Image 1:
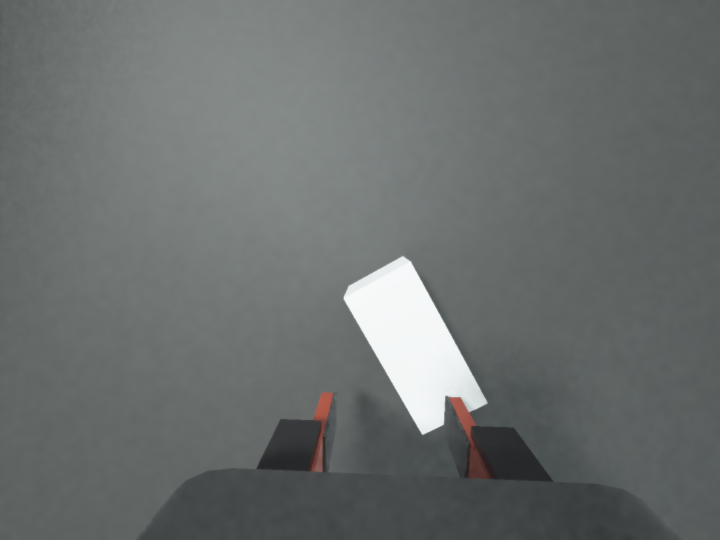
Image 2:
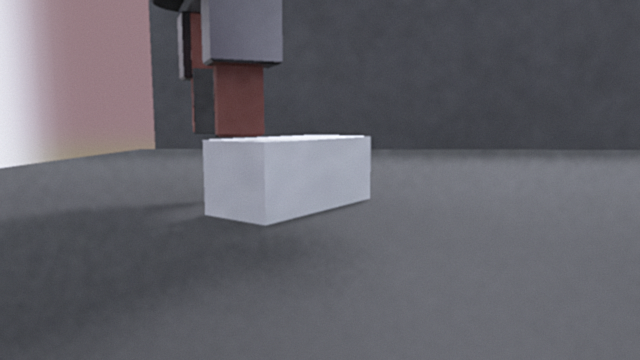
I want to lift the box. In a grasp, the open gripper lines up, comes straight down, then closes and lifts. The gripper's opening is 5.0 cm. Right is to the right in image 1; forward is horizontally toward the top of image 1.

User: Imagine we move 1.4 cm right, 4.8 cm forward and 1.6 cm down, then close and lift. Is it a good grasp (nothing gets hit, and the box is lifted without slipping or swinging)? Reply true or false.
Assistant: false

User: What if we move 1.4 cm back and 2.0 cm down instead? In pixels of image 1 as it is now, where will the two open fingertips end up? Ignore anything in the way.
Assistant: (341, 411) and (433, 414)
